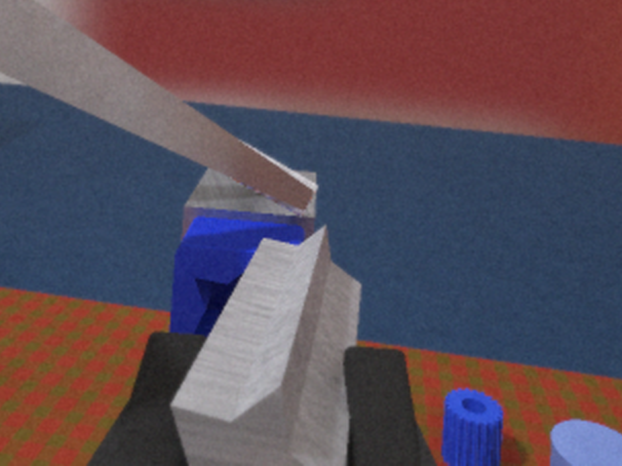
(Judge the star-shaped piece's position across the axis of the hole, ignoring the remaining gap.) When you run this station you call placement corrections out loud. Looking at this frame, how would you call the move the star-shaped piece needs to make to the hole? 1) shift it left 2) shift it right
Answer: 1

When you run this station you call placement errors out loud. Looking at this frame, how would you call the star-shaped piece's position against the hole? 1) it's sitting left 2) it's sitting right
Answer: 2

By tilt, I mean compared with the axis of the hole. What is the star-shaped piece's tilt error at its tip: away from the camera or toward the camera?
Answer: The tip is off by 2° away from the camera.

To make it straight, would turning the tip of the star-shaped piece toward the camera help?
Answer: Yes

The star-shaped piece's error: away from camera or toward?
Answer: Toward the camera.

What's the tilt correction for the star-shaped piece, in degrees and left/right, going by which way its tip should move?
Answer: 6° left

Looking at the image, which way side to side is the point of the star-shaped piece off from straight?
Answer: Right

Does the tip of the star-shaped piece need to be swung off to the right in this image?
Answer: No.
